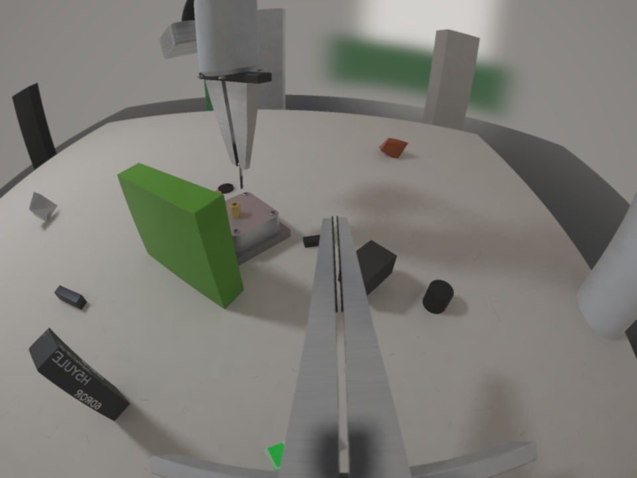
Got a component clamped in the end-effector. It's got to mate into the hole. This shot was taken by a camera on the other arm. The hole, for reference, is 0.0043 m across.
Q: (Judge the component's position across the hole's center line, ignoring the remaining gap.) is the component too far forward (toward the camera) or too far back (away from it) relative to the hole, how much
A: too far back, 4.5 mm
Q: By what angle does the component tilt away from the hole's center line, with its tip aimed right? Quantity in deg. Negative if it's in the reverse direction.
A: -5
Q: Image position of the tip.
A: (241, 188)
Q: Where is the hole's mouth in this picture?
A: (234, 204)
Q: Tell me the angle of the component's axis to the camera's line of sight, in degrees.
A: 64°
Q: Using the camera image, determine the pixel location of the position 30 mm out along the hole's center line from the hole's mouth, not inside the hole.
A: (229, 174)
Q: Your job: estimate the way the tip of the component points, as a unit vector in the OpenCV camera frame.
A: [-0.10, 0.80, 0.59]
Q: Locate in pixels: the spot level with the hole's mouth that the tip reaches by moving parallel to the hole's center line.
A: (243, 200)
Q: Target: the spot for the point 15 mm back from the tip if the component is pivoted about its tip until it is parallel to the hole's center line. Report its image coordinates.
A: (239, 173)
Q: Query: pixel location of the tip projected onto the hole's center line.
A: (232, 192)
